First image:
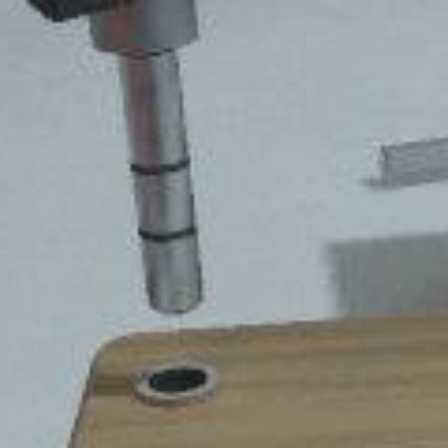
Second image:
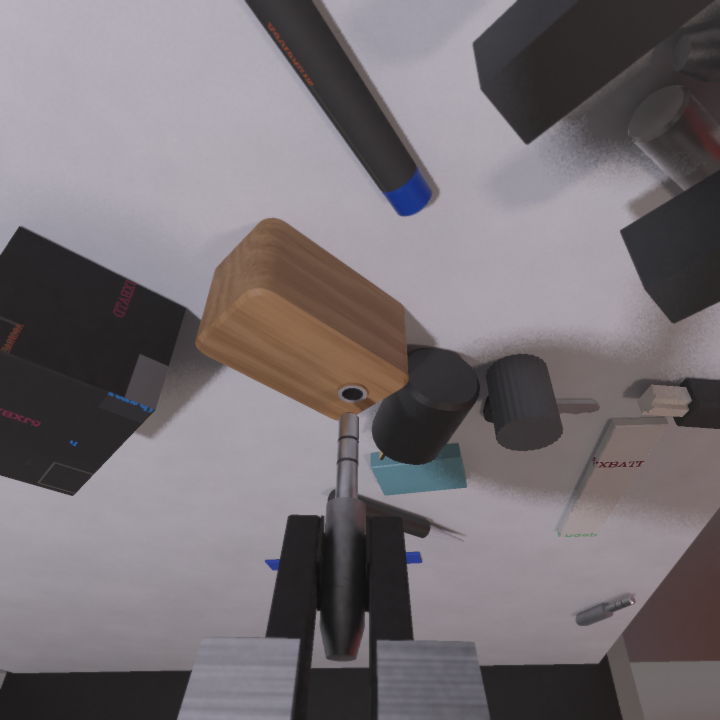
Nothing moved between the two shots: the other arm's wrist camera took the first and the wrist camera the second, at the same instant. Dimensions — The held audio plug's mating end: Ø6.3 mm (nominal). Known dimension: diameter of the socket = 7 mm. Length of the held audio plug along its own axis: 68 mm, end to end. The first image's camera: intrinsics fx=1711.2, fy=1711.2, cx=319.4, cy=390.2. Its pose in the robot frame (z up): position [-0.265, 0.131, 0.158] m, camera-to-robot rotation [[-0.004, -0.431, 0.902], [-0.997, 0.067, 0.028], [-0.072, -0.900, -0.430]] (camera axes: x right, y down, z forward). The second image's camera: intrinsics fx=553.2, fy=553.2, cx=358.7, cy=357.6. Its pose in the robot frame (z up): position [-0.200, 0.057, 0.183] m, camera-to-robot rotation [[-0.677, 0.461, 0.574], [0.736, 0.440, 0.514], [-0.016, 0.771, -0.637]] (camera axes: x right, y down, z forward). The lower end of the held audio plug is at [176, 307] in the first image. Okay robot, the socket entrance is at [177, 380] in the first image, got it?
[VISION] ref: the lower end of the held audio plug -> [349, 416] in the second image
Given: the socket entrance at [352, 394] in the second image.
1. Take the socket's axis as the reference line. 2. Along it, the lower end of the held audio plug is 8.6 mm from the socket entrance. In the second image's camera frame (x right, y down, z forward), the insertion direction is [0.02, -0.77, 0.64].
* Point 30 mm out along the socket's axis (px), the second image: [350, 478]
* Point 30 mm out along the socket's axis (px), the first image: [147, 123]
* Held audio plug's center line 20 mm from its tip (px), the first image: [156, 133]
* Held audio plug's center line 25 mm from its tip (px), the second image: [346, 489]
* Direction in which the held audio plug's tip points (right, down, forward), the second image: [0.02, -0.77, 0.64]
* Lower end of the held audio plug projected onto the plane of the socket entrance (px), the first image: [185, 378]
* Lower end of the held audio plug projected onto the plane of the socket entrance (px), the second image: [349, 393]
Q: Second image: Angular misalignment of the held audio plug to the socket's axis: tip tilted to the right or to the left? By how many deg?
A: 0°
